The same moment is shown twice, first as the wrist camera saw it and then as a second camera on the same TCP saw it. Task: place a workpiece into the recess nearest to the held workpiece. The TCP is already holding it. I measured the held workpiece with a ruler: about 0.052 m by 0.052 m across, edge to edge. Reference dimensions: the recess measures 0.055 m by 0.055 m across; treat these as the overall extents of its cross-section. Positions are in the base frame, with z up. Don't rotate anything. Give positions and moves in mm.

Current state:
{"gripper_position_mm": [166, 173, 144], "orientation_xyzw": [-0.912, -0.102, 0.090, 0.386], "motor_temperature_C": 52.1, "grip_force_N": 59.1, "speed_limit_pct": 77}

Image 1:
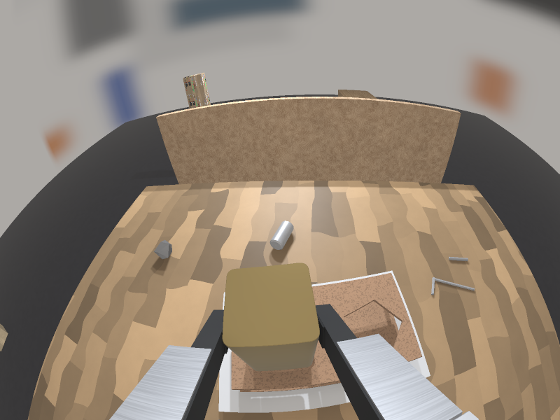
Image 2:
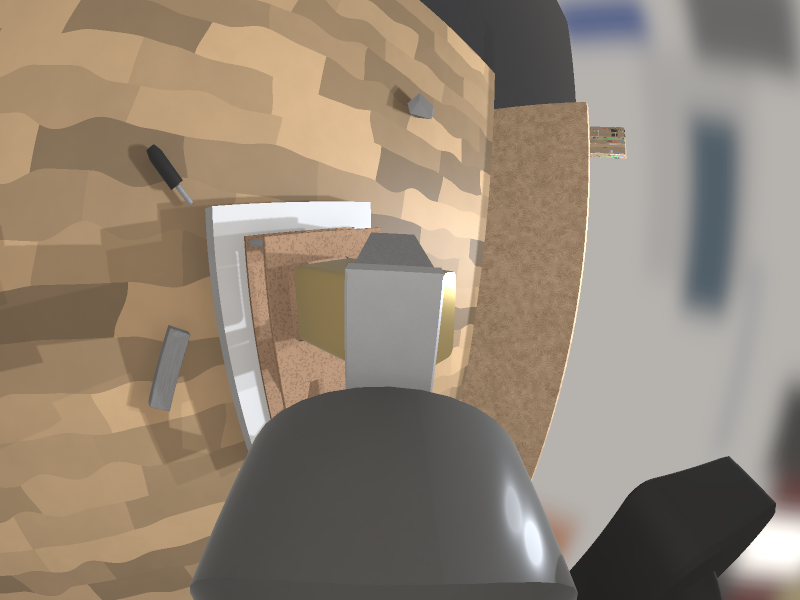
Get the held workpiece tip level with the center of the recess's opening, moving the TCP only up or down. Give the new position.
[166, 173, 138]
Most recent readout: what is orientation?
[-0.912, -0.102, 0.090, 0.386]
